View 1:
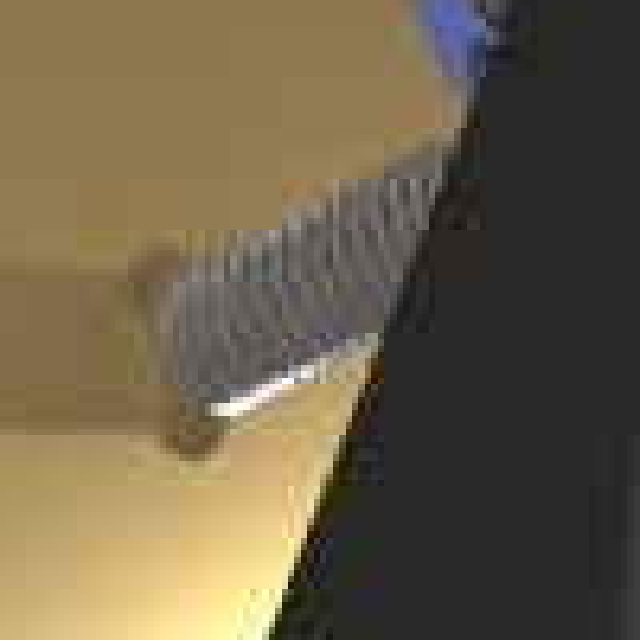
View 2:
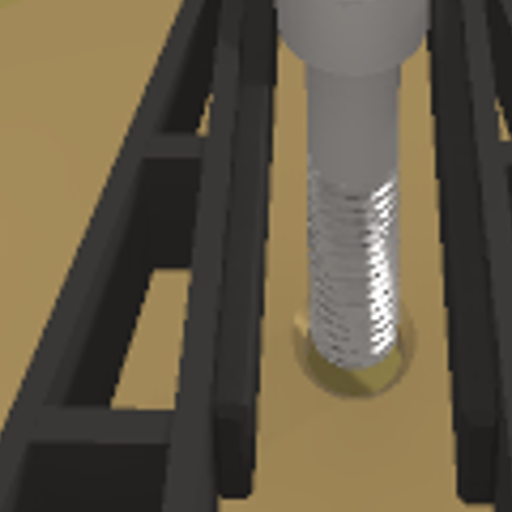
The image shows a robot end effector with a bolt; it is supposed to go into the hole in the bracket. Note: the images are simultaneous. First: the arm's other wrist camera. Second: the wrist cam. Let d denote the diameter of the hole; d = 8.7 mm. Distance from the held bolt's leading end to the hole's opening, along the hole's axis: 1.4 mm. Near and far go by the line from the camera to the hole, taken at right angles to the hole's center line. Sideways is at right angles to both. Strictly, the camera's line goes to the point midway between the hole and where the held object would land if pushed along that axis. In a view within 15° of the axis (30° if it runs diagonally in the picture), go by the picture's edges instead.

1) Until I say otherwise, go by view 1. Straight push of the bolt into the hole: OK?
Yes. It's lined up and straight, so guide it straight in.
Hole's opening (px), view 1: (178, 348)
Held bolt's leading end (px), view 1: (198, 343)
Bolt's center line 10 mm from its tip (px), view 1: (349, 267)
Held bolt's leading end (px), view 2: (354, 327)
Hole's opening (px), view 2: (354, 335)
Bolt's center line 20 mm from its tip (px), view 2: (353, 146)
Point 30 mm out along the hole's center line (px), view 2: (352, 60)
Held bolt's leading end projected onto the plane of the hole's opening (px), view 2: (354, 339)
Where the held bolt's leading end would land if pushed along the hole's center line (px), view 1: (177, 353)
